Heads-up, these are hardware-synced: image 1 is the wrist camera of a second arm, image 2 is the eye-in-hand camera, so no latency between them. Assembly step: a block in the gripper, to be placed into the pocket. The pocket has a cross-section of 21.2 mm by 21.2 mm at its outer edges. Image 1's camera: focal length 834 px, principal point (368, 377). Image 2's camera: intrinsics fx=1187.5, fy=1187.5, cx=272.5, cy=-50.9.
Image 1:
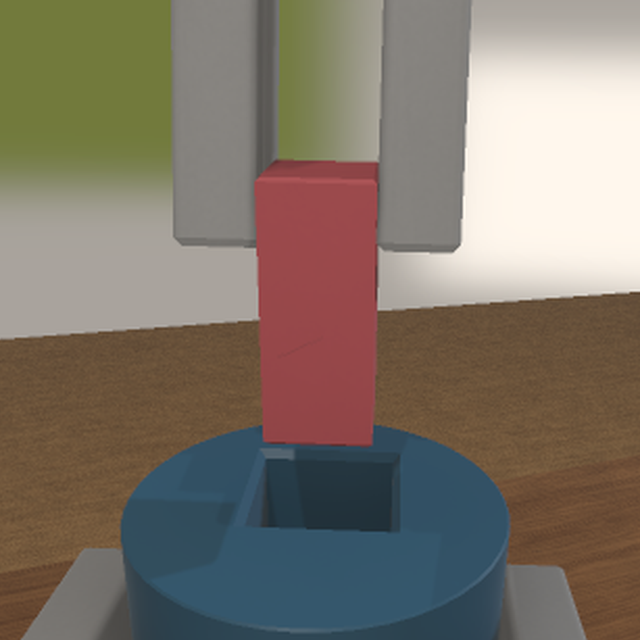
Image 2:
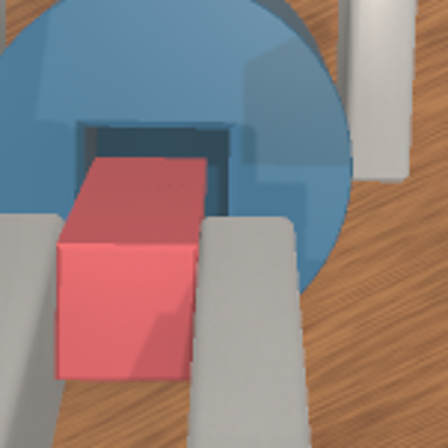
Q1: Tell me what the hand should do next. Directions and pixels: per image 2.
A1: It's lined up and straight, so slide it straight in.

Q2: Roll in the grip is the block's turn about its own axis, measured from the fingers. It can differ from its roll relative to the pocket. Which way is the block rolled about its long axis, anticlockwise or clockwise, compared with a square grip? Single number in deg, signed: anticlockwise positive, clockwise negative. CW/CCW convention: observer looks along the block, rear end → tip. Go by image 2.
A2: 0
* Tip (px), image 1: (322, 423)
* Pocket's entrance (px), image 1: (323, 486)
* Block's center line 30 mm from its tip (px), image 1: (321, 218)
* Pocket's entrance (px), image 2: (155, 200)
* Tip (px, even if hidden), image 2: (150, 210)
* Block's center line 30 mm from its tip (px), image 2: (131, 292)
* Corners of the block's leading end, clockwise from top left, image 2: (99, 159), (202, 161), (200, 261), (98, 259)
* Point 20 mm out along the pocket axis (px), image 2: (145, 246)
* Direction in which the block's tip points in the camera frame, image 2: [-0.03, -0.08, 1.00]
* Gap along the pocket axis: 12 mm
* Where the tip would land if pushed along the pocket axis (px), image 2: (156, 185)
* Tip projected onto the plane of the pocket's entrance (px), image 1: (322, 494)

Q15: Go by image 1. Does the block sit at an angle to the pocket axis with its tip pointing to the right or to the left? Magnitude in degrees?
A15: 0 degrees

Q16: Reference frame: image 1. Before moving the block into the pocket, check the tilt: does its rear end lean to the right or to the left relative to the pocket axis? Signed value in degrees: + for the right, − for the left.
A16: 0
